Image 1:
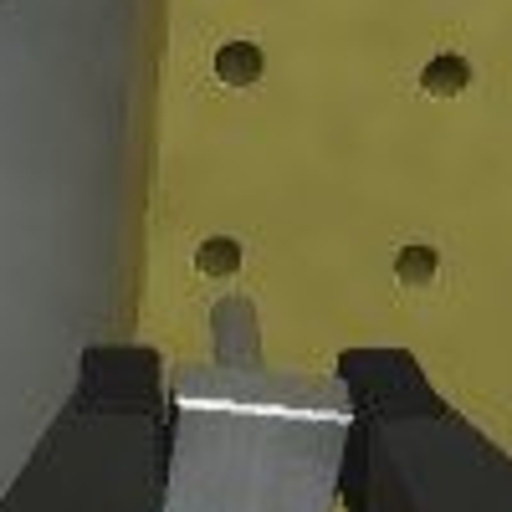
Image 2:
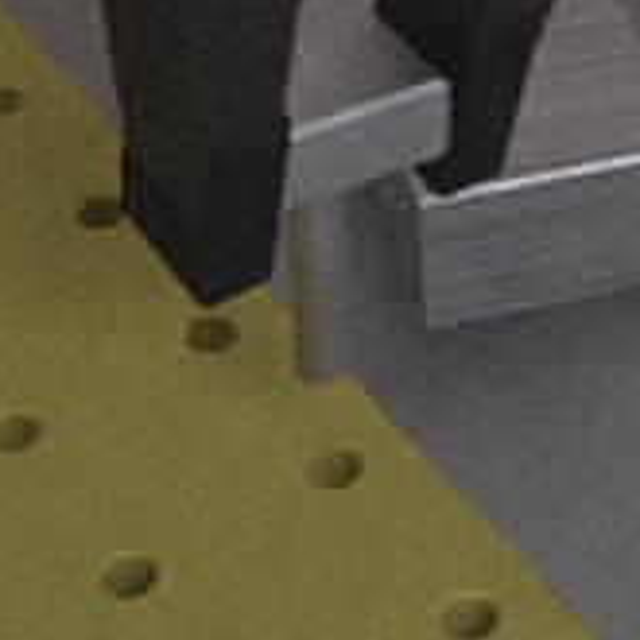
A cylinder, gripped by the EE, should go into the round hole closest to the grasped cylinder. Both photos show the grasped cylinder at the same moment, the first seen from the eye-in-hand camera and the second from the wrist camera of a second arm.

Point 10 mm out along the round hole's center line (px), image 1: [230, 300]
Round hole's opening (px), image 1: [218, 259]
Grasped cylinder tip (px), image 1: [233, 314]
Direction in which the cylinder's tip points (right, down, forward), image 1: [0.02, -0.48, 0.88]
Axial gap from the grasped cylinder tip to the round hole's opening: 13.2 mm
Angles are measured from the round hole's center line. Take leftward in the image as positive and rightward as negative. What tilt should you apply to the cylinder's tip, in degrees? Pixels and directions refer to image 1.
5°
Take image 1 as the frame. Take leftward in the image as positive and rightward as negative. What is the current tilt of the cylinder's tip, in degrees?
-5°
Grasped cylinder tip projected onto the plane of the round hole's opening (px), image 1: [218, 260]
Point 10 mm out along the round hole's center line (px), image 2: [324, 393]
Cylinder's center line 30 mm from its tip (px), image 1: [250, 472]
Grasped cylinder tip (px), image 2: [321, 367]
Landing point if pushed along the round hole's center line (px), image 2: [332, 466]
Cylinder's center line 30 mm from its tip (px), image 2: [312, 78]
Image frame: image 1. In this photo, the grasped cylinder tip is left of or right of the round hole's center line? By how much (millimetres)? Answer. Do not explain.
Left, 0.1 mm
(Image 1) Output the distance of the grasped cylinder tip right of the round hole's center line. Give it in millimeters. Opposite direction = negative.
-0.1
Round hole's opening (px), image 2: [332, 466]
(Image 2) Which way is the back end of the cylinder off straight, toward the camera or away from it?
Away from the camera, by 3°.
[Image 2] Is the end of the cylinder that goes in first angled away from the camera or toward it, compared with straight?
toward
